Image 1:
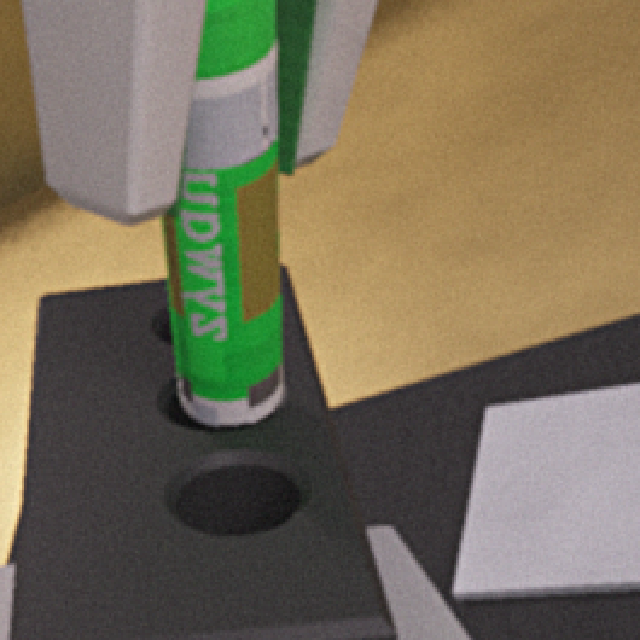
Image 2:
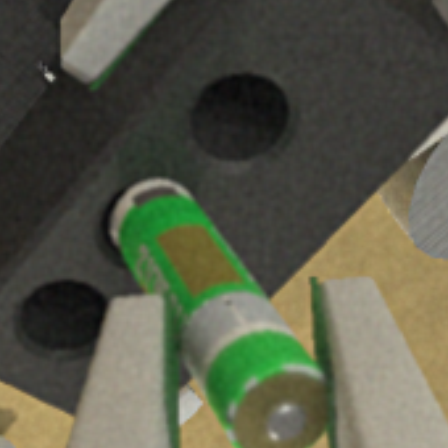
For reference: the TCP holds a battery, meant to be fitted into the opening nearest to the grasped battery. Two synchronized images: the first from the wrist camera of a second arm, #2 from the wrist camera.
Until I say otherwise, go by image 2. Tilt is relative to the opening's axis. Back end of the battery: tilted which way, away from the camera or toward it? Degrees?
Toward the camera, 7°
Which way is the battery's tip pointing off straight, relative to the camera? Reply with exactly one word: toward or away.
away
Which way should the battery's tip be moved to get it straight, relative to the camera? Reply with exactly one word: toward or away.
toward
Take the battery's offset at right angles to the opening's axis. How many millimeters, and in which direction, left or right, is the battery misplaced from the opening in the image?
0.7 mm, right
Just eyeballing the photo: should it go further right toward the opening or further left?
It should go further left.
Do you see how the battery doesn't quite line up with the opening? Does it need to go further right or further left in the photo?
It needs to go further left.
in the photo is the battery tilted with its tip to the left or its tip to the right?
left
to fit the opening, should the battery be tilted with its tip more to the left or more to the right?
right
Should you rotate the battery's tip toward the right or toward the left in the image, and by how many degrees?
Toward the right, 9°
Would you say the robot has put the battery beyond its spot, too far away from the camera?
No
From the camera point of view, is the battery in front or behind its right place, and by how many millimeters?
In front, 1.8 mm
